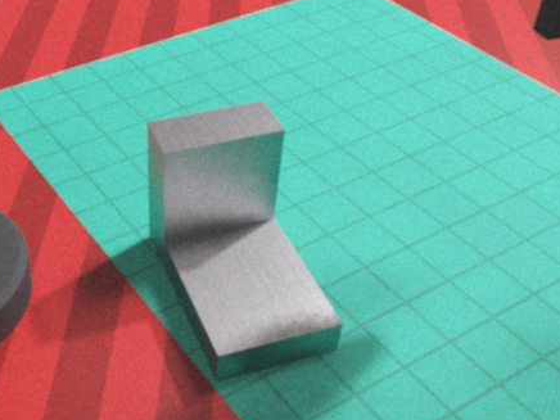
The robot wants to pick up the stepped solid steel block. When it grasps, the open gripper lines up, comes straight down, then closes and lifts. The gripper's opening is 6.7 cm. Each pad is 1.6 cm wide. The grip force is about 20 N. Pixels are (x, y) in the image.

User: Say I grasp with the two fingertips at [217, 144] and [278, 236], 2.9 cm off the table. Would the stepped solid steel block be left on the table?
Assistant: No.
